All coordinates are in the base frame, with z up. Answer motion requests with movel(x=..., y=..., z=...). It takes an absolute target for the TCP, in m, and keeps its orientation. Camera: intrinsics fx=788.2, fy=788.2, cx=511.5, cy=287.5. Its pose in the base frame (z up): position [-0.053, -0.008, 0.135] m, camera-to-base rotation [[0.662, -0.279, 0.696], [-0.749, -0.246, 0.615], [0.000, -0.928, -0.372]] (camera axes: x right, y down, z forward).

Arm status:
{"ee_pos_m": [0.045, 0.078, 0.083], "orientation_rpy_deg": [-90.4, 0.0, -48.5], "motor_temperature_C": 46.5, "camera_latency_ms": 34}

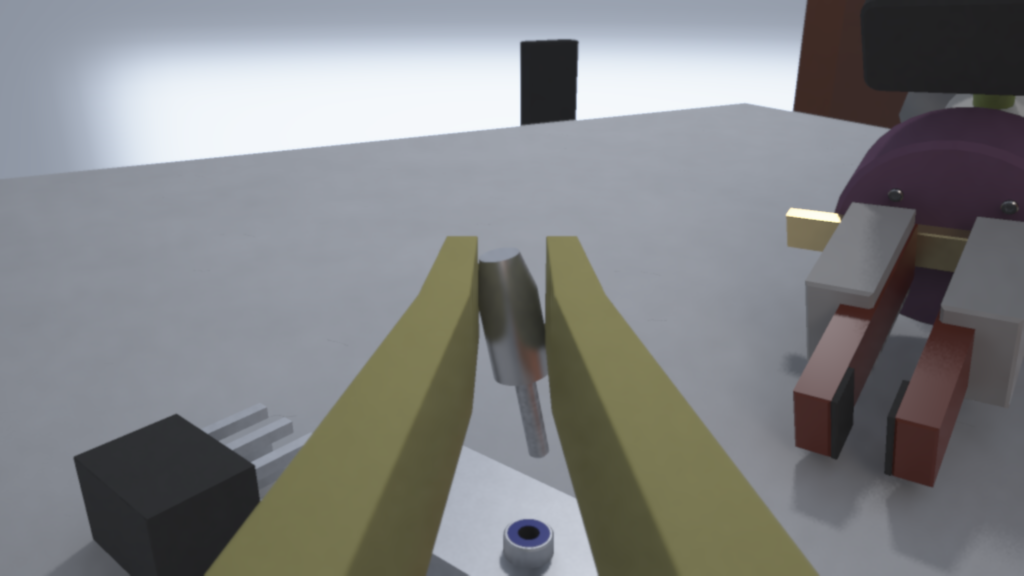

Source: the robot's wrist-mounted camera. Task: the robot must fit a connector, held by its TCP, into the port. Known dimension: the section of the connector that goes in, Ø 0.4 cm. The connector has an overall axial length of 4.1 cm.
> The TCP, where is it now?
[0.045, 0.078, 0.083]

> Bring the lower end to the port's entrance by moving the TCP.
movel(x=0.043, y=0.078, z=0.066)

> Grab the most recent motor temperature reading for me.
46.5 C
